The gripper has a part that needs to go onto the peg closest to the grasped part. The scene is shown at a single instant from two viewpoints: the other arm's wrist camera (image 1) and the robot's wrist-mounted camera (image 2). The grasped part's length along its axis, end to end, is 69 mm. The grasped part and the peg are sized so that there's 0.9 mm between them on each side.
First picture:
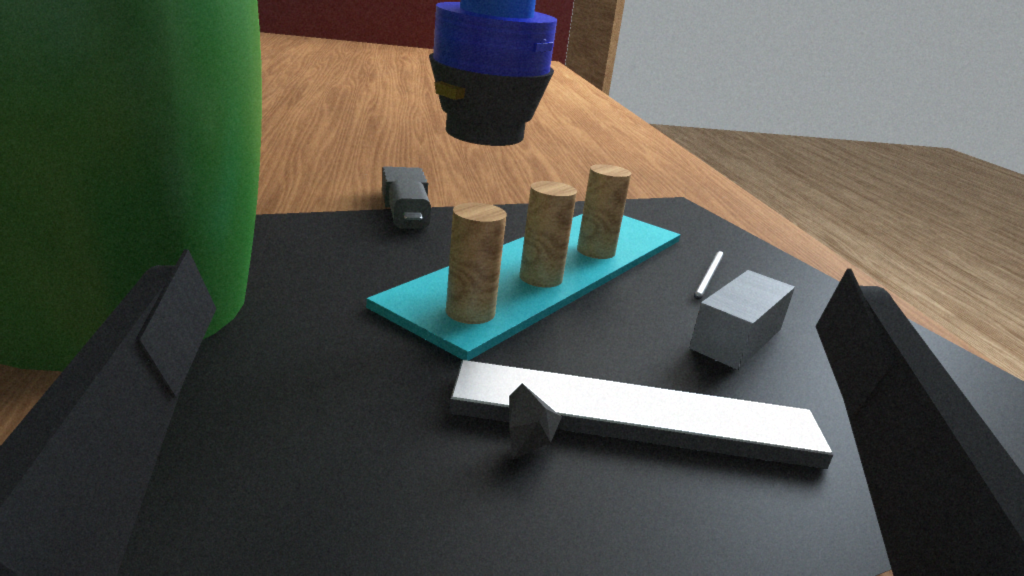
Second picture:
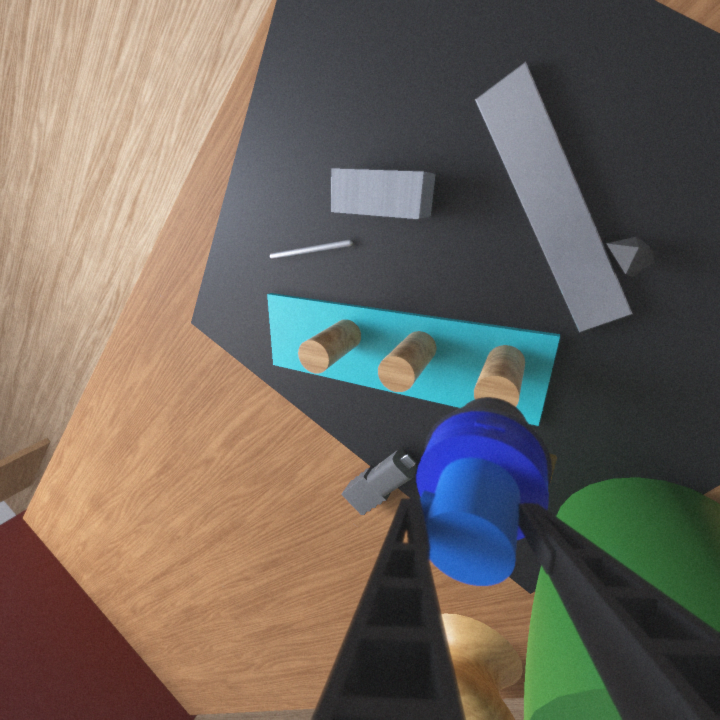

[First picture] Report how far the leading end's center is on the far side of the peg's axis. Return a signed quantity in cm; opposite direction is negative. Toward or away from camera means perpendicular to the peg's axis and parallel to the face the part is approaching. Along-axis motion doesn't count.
-0.2
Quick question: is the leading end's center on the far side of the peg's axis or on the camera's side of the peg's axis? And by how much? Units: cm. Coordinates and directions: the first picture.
Camera's side, 0.2 cm
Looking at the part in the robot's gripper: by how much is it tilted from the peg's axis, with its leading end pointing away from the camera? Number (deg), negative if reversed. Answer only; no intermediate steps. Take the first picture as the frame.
2.7
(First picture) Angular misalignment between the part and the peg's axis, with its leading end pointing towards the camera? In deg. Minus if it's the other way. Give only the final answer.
-2.7
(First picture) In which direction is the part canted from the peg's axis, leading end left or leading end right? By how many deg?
Left, 0.4°
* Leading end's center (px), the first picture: (484, 133)
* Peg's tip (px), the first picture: (479, 211)
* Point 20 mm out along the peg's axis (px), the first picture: (484, 163)
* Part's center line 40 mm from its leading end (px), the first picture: (496, 21)
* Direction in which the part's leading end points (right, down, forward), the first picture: [-0.12, 0.87, 0.48]
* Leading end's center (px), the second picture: (491, 428)
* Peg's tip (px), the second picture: (495, 395)
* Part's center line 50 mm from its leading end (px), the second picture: (475, 504)
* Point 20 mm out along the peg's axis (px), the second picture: (490, 414)
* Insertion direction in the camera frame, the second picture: [0.42, -0.36, 0.83]
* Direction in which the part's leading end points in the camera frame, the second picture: [0.39, -0.33, 0.86]
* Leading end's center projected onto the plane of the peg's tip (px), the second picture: (499, 395)
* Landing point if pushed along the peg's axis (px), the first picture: (477, 212)
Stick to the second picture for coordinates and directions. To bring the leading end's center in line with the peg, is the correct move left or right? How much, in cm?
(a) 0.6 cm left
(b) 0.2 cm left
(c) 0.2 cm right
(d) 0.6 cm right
b
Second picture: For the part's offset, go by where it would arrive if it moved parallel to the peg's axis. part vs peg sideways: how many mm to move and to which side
2 mm, left
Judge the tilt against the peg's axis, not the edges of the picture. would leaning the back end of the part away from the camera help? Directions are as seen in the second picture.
yes
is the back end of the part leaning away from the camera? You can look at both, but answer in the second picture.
no
